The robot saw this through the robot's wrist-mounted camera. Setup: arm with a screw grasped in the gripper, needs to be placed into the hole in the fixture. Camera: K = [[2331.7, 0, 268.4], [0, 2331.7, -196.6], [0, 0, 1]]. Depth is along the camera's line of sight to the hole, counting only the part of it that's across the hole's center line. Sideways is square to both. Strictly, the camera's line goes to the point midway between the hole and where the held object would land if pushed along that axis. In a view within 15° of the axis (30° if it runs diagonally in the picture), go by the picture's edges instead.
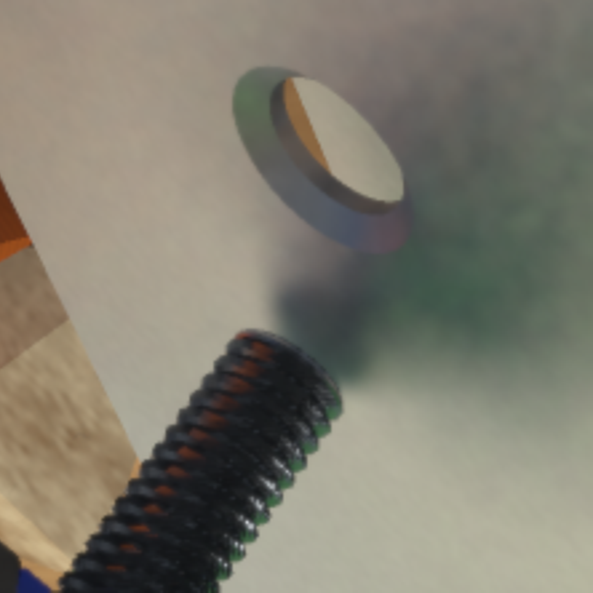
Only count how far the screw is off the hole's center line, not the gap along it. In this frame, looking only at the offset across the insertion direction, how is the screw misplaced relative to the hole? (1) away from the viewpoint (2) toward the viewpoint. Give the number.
1

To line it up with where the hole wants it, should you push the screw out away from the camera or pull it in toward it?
Pull in

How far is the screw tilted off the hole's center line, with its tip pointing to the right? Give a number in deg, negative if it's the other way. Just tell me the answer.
-8

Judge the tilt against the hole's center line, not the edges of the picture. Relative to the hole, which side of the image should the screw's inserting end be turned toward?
Right

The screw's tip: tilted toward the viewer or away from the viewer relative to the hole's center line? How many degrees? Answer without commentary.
Toward, 4°

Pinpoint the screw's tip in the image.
(290, 370)

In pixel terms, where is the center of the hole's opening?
(320, 160)

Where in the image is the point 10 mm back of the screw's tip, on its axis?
(161, 554)

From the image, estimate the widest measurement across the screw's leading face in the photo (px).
131 px

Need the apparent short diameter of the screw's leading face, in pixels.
49 px

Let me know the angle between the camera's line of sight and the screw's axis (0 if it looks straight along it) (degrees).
68°

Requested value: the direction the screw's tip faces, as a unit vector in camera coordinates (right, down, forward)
[0.55, -0.65, 0.53]

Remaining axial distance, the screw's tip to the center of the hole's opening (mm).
1.5 mm

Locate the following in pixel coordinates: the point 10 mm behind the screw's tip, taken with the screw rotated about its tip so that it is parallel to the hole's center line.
(140, 527)

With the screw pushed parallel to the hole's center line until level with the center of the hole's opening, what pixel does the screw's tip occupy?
(312, 347)
